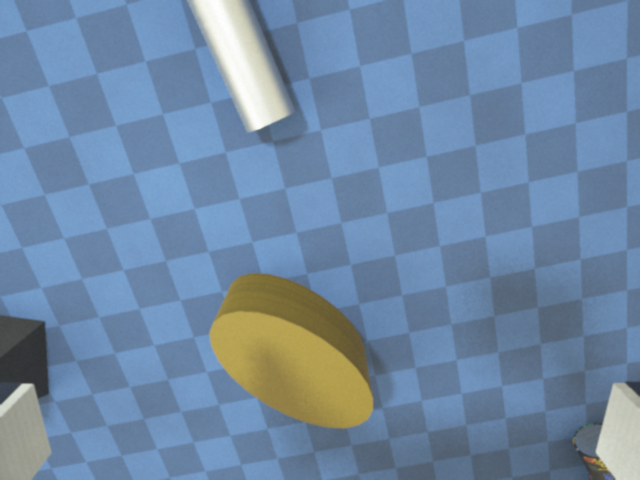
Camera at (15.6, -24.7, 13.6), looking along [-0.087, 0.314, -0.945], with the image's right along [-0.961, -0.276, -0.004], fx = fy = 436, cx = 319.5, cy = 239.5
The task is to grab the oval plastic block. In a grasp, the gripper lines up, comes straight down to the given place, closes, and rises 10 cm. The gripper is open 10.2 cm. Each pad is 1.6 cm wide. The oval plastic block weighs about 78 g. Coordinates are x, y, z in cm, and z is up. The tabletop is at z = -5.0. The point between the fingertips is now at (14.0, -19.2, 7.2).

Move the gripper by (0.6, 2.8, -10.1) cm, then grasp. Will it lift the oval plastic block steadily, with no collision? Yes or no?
No
